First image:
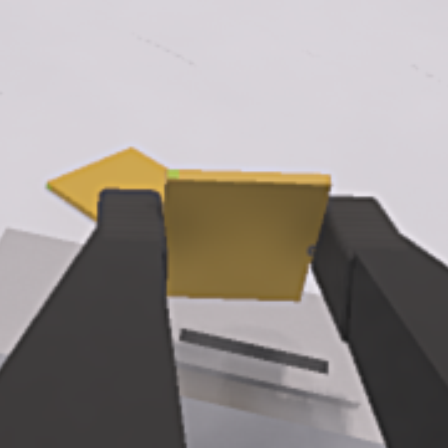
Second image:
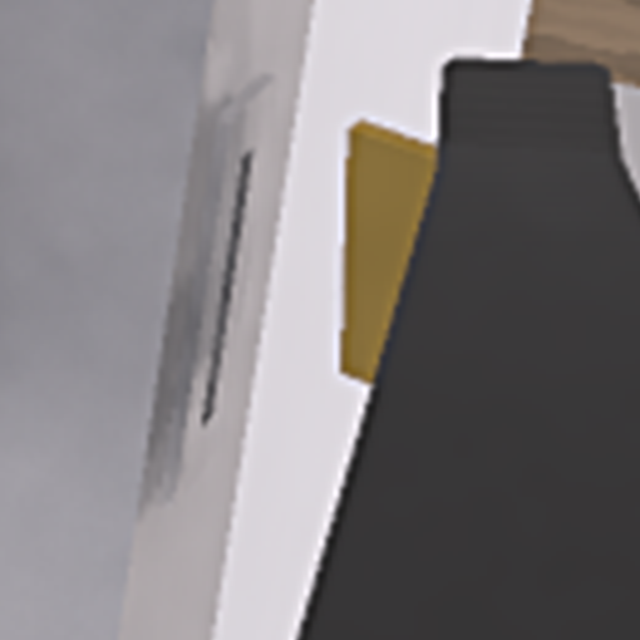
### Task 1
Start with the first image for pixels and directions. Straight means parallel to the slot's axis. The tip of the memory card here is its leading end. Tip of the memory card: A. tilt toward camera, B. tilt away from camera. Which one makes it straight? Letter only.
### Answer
A
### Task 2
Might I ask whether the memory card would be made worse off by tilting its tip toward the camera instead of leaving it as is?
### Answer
No
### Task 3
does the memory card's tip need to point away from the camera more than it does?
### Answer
no
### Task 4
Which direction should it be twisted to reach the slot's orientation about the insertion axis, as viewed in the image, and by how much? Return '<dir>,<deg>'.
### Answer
clockwise,11
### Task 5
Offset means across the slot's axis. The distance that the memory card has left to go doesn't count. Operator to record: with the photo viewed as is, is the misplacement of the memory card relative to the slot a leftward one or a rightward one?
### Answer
Leftward
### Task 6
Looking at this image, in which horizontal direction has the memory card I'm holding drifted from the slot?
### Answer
To the left.
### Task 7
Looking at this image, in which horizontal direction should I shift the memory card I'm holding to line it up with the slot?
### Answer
To the right.
